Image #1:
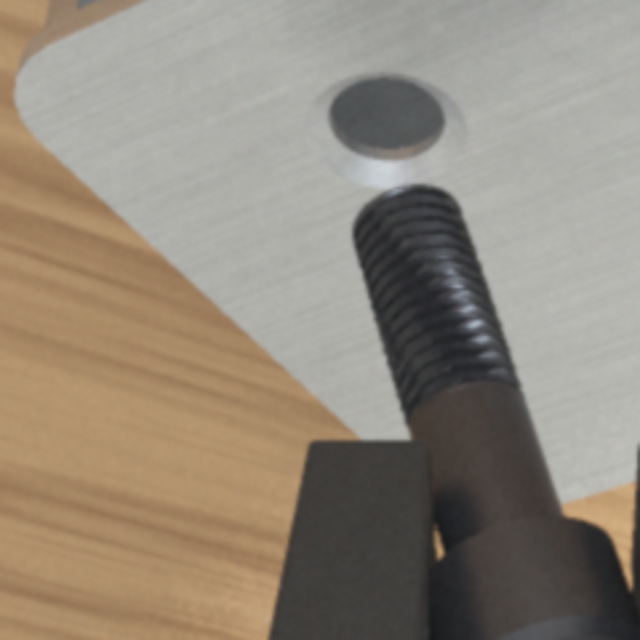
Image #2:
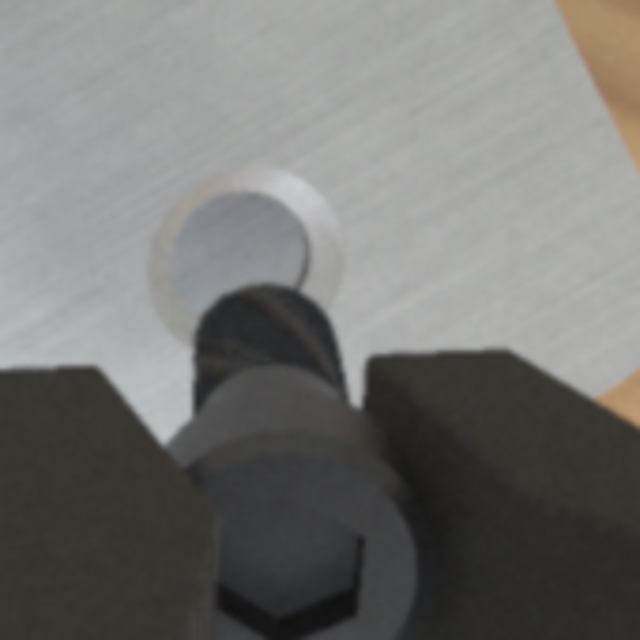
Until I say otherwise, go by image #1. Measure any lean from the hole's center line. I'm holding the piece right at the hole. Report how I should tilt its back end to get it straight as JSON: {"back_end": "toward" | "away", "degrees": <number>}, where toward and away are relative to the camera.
{"back_end": "away", "degrees": 2}
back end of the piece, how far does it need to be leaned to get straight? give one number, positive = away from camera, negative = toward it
+2°
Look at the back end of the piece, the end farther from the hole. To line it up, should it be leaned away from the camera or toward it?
Away
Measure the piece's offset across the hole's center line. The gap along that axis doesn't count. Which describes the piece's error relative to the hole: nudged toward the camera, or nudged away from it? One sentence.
It's nudged toward the camera.
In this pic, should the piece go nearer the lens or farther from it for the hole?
Farther
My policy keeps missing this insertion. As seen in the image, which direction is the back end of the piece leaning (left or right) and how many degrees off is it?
Right, 15 degrees
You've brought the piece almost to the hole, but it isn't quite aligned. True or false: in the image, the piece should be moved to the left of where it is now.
True
